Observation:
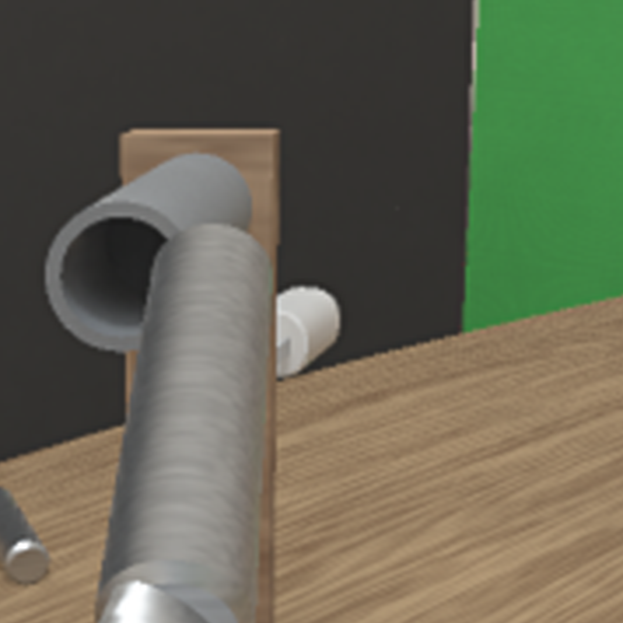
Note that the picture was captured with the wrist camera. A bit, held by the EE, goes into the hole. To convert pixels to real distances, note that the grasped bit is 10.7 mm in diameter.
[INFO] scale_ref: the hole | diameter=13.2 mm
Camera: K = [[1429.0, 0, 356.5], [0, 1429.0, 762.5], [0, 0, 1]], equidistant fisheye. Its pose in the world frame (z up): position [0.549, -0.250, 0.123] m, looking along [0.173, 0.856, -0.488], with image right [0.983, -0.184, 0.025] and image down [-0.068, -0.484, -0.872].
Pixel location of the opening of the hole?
(120, 277)
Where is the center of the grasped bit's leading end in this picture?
(213, 269)
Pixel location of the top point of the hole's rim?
(118, 216)
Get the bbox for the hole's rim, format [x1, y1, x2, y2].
[60, 216, 181, 336]
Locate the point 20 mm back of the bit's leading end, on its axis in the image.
(198, 399)
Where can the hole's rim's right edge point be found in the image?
(182, 275)
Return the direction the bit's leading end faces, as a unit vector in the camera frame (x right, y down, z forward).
[-0.02, -0.77, 0.64]
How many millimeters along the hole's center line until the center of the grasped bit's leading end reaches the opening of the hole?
Hard to tell from nearly end-on: roughly 14 to 30 mm. A side view would settle it.
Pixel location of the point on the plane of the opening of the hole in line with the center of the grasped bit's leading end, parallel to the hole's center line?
(240, 234)
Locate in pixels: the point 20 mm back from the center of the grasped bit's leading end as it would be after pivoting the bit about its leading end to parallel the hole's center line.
(181, 312)
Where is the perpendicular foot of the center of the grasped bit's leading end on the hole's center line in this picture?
(75, 319)
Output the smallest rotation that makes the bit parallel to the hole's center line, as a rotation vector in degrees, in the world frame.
[-21, 4, -3]
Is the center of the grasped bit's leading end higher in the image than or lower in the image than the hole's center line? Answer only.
Higher
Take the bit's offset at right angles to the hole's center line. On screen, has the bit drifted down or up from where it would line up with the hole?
Up
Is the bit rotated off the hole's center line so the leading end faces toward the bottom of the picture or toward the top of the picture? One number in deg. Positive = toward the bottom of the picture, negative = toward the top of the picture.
-21
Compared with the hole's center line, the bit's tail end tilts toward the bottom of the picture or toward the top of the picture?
Down
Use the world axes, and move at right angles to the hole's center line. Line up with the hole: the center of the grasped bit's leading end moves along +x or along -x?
-x
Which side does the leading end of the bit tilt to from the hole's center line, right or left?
Left
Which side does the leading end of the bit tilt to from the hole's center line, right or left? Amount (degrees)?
2 degrees left
